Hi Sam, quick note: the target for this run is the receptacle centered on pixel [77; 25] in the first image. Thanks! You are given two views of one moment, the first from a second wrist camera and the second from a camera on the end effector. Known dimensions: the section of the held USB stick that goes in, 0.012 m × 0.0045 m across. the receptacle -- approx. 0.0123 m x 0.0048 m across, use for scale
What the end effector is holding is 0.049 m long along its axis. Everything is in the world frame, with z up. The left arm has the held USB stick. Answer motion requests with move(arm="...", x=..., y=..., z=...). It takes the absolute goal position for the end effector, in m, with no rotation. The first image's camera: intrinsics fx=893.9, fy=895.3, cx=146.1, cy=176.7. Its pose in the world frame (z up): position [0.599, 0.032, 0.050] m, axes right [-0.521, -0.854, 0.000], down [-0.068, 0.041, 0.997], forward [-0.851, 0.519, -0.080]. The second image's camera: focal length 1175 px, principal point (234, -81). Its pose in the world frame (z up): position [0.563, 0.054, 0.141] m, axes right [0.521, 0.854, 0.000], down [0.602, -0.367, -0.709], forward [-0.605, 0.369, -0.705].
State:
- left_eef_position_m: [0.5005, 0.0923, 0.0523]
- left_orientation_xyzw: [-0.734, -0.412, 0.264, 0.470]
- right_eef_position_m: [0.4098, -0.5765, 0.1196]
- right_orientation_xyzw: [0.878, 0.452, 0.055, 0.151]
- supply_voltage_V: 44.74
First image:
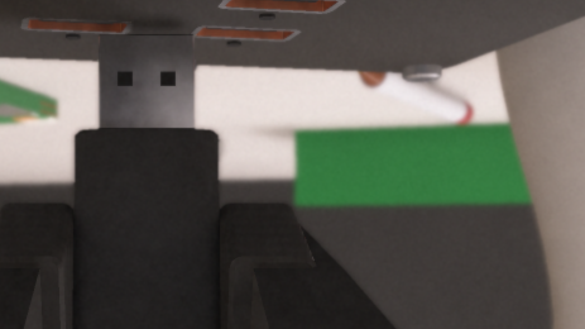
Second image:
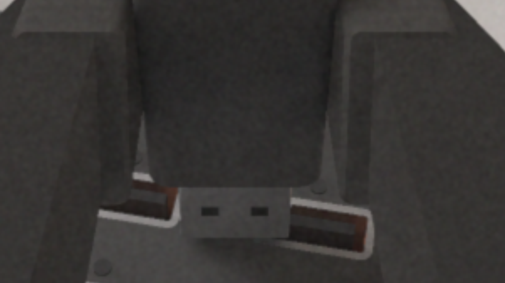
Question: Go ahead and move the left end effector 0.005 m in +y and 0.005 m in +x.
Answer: move(arm="left", x=0.5055, y=0.0973, z=0.0523)
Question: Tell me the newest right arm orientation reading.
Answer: [0.878, 0.452, 0.055, 0.151]
